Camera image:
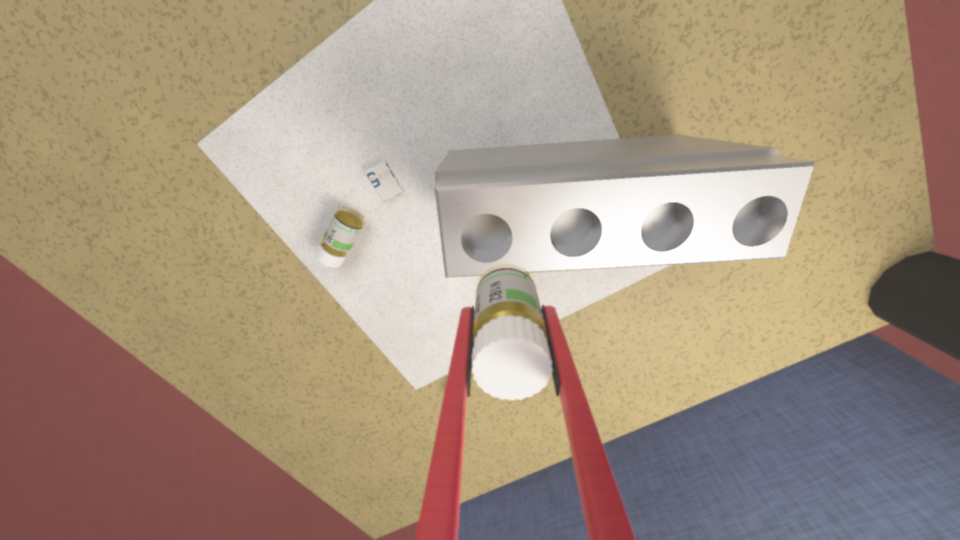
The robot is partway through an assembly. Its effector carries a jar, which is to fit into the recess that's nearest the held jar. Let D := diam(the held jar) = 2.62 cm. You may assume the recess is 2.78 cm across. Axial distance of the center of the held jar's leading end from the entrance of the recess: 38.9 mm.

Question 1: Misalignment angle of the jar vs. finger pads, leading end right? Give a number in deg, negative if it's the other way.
0.0

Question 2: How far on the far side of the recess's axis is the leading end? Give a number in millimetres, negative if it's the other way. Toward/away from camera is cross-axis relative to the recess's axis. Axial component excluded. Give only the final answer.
10

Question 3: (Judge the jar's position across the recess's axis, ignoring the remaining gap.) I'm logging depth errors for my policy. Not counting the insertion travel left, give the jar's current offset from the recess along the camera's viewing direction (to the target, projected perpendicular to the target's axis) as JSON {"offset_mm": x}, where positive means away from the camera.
{"offset_mm": 10}

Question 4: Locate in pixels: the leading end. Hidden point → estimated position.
(505, 288)

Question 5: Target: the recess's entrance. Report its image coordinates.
(486, 239)

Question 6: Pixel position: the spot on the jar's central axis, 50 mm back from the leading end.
(511, 363)

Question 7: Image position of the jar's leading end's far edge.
(507, 309)

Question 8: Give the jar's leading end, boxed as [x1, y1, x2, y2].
[481, 266, 530, 309]

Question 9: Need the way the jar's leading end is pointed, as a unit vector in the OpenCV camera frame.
[0.03, -0.43, 0.90]

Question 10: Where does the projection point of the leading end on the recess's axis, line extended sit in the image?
(487, 269)

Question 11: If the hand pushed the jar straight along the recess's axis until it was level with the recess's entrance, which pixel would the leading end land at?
(501, 255)
